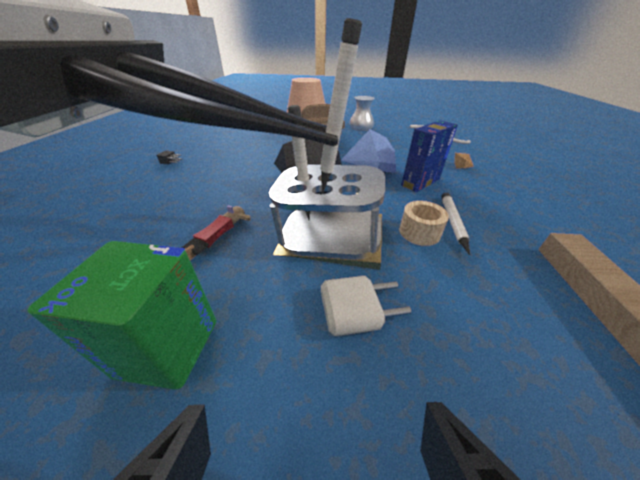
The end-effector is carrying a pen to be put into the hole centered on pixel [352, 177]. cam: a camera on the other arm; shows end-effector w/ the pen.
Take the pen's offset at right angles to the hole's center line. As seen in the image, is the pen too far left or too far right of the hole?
Too far left
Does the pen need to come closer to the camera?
No.
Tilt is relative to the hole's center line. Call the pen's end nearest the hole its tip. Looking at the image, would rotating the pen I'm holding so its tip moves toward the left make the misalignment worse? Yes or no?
Yes
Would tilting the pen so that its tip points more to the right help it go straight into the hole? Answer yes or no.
yes
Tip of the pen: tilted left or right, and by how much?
Left by 14°
